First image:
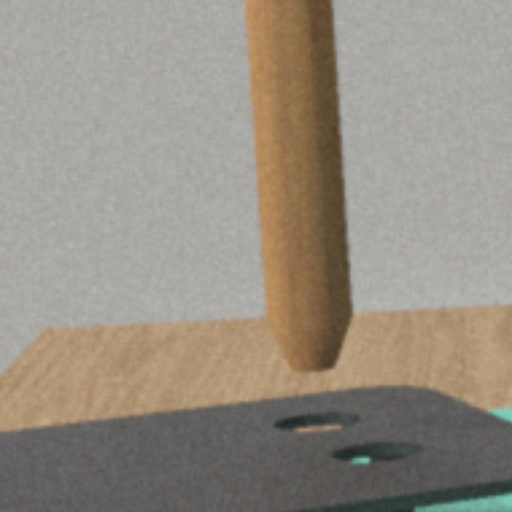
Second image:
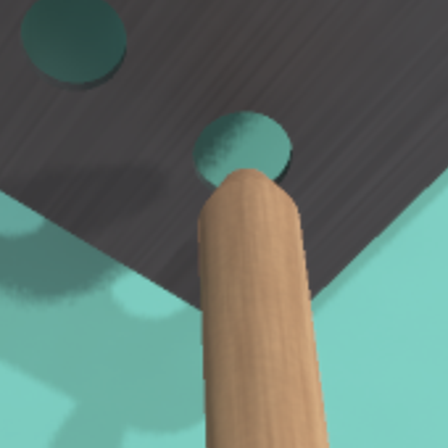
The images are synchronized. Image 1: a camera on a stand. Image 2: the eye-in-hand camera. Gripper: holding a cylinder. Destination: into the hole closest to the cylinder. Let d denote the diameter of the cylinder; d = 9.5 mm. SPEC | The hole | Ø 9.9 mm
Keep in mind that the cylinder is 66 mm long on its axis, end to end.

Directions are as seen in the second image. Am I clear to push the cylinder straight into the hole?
Yes. It's lined up and straight, so push it straight in.
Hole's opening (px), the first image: (317, 421)
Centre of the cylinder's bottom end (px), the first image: (313, 368)
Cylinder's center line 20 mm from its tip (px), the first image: (301, 193)
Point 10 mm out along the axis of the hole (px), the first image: (312, 335)
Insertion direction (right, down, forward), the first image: [0.02, 0.99, 0.17]
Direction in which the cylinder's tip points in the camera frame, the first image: [0.02, 0.99, 0.17]
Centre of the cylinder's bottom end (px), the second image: (245, 190)
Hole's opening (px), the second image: (242, 157)
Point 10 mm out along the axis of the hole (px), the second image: (247, 214)
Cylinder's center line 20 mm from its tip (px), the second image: (256, 321)
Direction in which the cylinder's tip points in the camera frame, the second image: [-0.02, -0.74, 0.67]
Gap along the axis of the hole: 6.2 mm
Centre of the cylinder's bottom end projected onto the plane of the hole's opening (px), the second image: (242, 155)
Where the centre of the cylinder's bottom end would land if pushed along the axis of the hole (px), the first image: (316, 421)

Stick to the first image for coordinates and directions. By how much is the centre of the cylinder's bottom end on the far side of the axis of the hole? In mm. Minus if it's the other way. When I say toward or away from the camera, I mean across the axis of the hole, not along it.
-0.1
